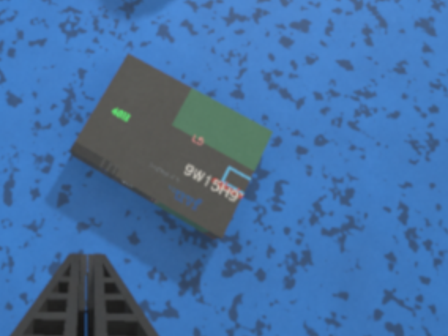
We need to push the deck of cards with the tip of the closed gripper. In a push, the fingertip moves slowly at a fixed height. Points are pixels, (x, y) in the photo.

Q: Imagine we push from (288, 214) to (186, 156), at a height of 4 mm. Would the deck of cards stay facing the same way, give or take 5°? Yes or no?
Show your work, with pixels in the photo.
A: In the photo, it goes mostly left.
The center of mass is at (169, 143).
The push's line passes through the center of mass.
Pushing left, through the center of mass, slides it with almost no turn.
Answer: Yes
